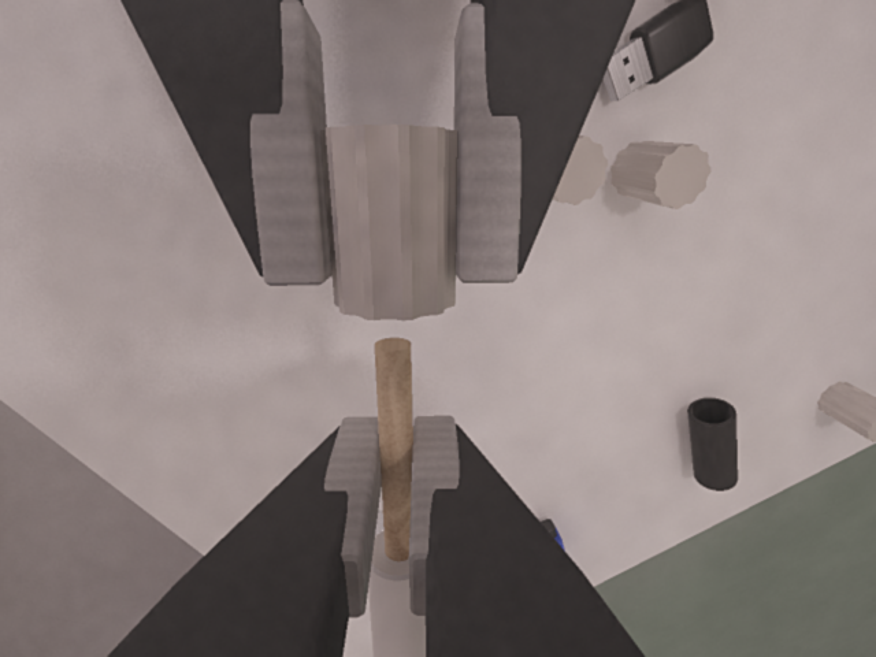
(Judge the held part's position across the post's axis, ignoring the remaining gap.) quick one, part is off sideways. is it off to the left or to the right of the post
to the right
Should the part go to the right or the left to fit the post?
It should go to the left.
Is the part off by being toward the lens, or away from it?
Toward the lens, 3 mm.
